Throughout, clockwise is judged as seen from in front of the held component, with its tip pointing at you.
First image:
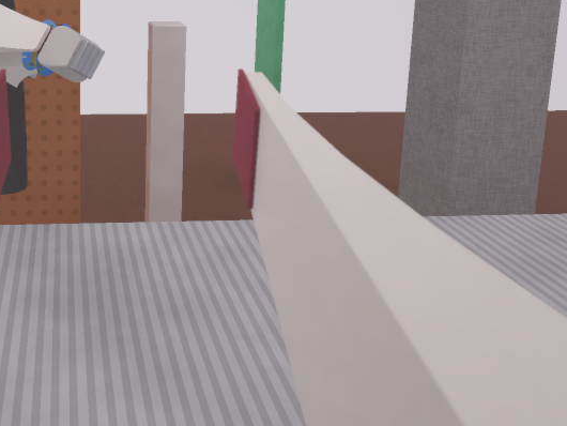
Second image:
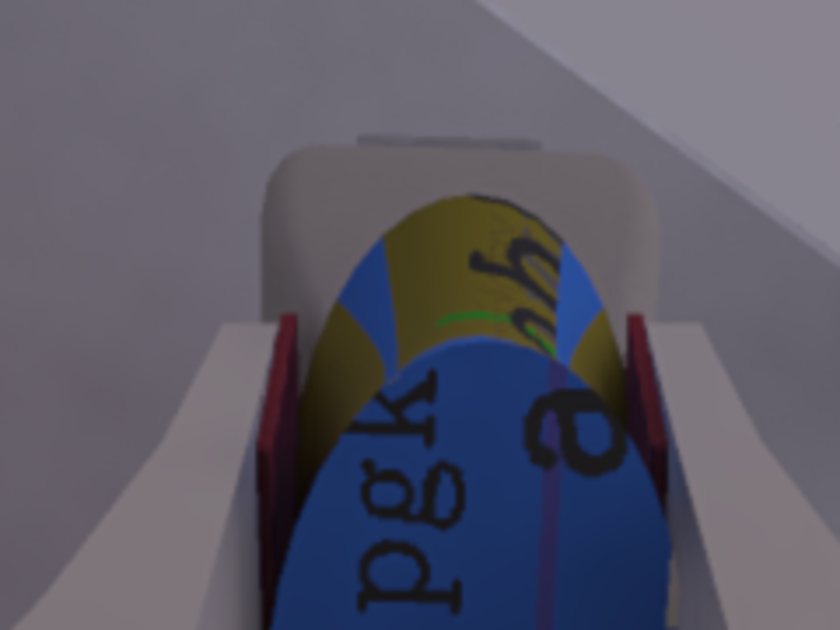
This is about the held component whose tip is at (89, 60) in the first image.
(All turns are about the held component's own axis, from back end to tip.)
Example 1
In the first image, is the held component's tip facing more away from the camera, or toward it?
Toward
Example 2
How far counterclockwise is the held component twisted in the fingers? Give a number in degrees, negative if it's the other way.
2
